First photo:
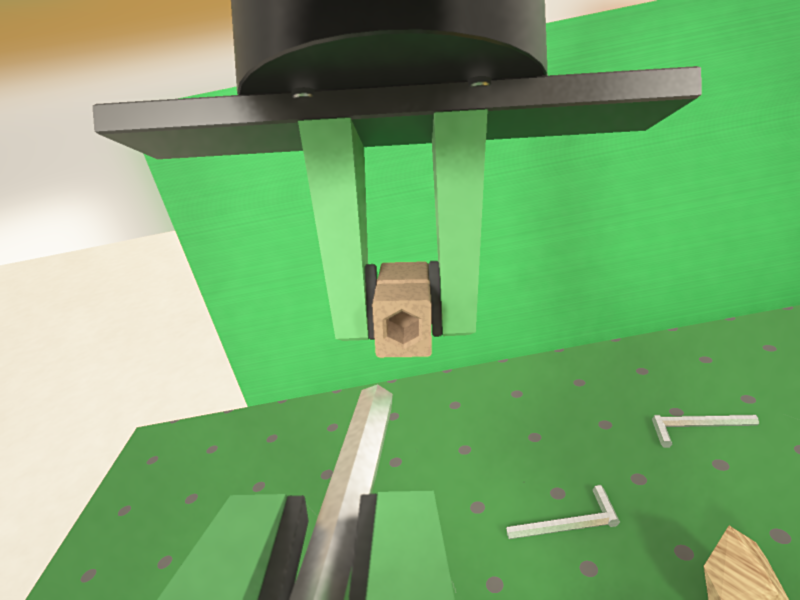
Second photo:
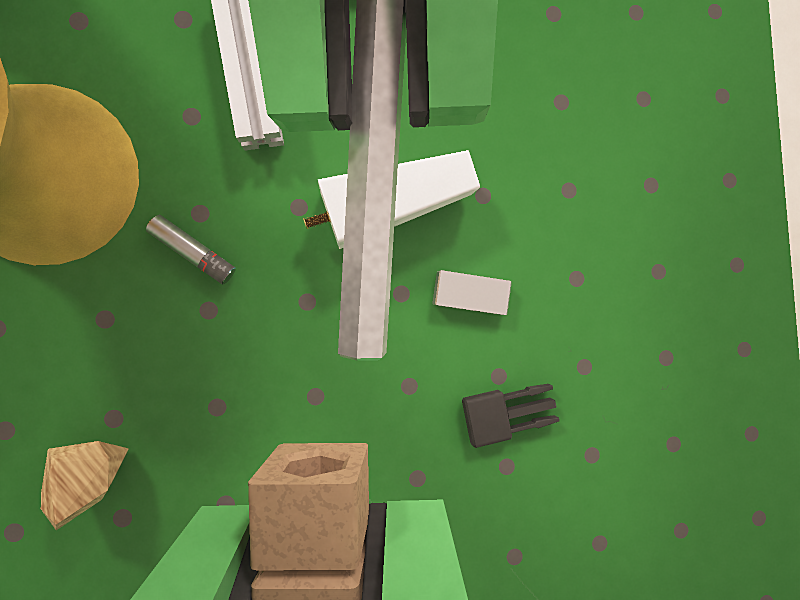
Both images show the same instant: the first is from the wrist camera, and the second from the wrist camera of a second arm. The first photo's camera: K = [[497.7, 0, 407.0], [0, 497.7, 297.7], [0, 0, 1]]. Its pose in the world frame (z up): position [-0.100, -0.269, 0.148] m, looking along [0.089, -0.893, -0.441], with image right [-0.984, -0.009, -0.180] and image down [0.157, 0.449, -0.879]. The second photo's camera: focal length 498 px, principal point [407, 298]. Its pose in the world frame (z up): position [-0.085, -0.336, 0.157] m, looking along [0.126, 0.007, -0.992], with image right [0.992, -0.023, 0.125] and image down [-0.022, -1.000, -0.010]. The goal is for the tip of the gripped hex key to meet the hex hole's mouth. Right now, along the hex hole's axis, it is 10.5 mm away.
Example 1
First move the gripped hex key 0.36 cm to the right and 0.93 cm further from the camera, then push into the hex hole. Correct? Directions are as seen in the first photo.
No. That move goes the wrong way. Tilt the gripped hex key's tail end 5 degrees to the right, pivoting on its tip. Twist it 6 degrees anticlockwise, as seen from its tail end. Move the gripped hex key 0.36 cm to the right and 0.93 cm nearer to the camera. Then push it straight in.
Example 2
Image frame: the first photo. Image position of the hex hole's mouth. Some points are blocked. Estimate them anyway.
[402, 329]
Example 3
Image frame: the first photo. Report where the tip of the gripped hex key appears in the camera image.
[376, 398]
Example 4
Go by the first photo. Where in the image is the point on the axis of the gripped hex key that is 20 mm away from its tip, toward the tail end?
[355, 473]
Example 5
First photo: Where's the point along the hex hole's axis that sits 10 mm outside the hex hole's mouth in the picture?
[401, 355]
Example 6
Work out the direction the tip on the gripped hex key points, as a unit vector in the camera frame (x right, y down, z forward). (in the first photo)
[0.10, -0.37, 0.92]
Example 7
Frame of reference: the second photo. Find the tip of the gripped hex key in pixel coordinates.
[362, 356]
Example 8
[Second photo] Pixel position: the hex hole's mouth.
[313, 461]
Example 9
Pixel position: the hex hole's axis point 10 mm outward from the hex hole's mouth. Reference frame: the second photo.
[311, 374]
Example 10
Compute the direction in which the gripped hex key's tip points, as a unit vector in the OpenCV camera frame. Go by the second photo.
[-0.06, 0.99, 0.09]
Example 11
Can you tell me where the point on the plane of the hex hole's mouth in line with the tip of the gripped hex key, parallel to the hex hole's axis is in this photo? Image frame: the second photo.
[364, 436]
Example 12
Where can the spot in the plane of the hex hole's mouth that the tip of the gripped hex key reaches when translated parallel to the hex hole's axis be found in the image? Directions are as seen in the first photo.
[380, 368]
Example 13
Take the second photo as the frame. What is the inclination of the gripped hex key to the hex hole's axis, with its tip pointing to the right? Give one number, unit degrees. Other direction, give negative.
-4
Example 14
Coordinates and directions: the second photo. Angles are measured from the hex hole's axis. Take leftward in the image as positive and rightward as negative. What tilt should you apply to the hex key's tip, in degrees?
-4°
